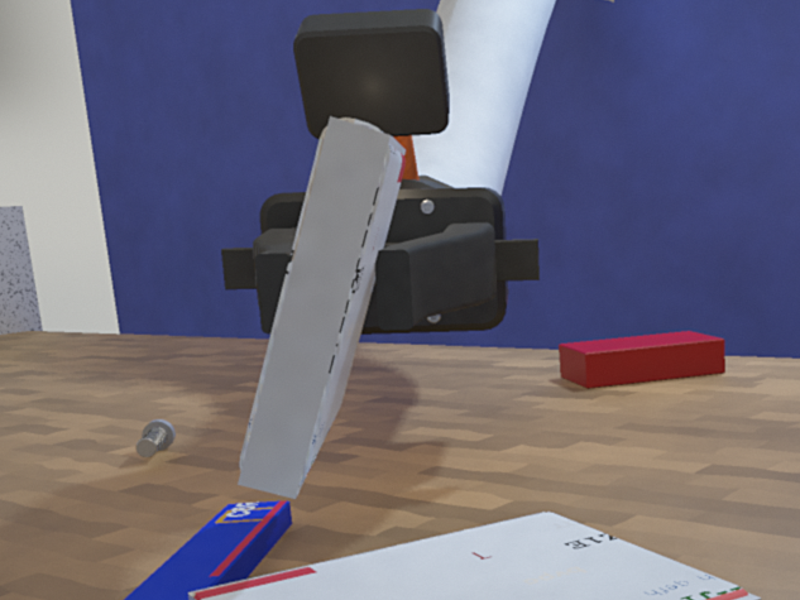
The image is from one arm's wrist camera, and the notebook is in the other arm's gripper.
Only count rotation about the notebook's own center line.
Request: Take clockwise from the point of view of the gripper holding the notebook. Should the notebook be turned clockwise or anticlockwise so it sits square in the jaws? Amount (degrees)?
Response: Clockwise, 19 deg
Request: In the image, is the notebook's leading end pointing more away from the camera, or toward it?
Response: Toward
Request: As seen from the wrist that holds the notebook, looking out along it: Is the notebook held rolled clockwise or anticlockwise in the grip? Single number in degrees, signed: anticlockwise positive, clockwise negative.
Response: 19
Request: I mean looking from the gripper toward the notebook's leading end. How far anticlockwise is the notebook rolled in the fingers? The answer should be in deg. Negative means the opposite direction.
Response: 19
